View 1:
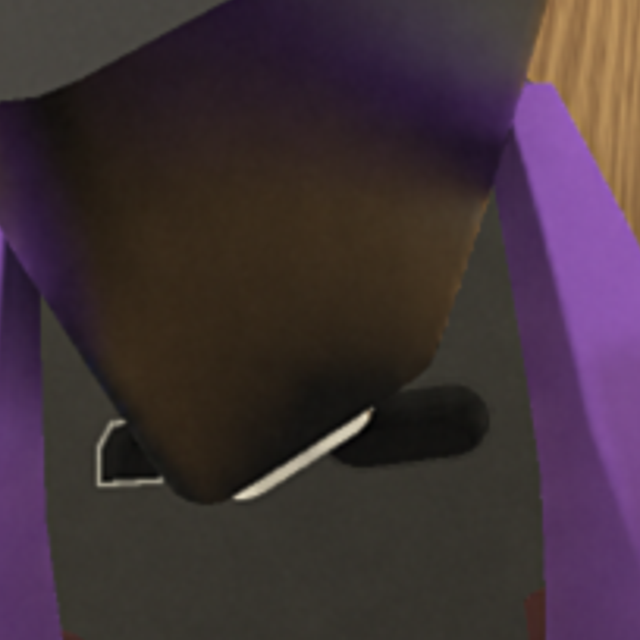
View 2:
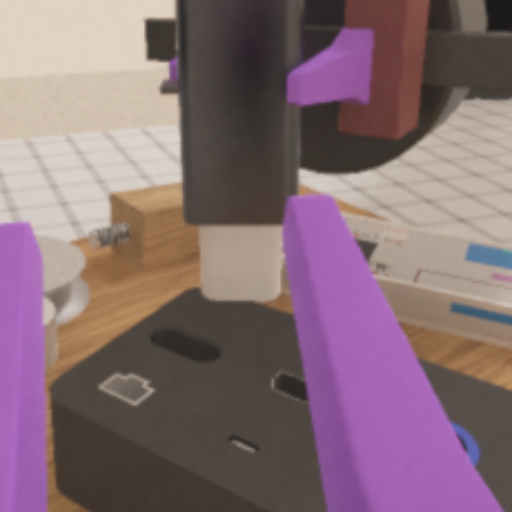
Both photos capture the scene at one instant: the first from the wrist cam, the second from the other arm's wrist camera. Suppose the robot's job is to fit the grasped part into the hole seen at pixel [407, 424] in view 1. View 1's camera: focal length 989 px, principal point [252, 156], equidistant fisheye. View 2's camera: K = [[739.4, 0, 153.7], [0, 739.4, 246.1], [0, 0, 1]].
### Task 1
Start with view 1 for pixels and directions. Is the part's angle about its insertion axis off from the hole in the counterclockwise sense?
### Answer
Yes.

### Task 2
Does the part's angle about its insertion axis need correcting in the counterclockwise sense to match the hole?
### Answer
No.

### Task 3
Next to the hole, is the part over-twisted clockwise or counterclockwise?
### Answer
counterclockwise

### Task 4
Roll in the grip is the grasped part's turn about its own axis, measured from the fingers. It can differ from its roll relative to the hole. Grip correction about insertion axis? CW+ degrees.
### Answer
+29°

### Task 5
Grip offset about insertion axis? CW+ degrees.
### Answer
-29°

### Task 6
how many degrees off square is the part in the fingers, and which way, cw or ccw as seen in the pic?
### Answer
29° ccw

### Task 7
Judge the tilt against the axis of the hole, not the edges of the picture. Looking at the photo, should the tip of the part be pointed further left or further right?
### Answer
It should be pointed further right.

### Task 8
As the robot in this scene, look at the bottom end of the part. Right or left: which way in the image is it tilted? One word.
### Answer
left

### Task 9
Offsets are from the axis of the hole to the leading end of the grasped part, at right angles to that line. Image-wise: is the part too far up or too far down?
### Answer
Too far down

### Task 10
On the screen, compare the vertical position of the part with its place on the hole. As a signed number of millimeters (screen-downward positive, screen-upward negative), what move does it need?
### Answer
-5.6 mm

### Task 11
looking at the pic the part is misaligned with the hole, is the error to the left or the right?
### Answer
to the left

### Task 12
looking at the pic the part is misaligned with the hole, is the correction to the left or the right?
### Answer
to the right
